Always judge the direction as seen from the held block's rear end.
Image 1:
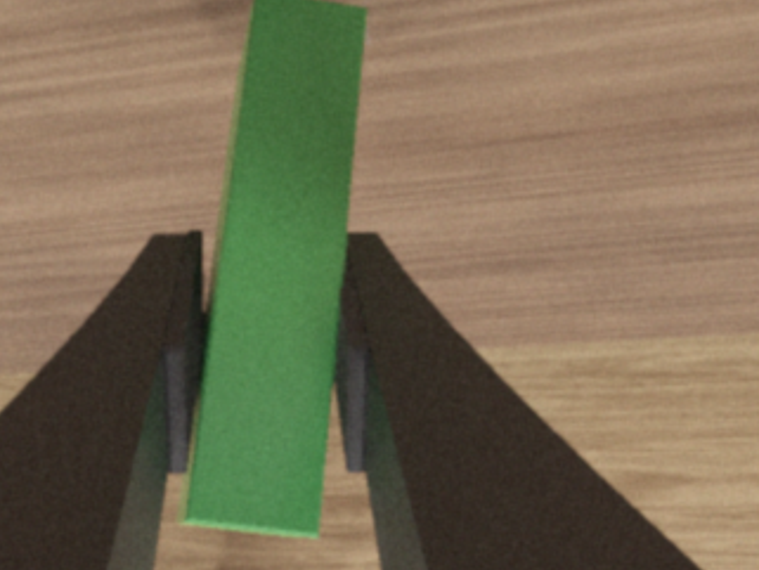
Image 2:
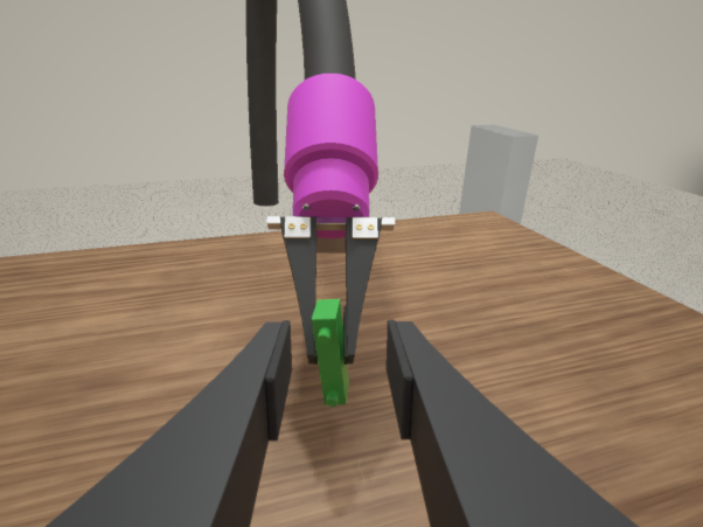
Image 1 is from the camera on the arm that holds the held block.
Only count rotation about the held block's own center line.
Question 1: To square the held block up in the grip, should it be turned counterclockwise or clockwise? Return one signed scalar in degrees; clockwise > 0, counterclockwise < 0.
-7

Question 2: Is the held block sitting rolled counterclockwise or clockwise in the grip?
clockwise

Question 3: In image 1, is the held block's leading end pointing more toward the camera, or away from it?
away
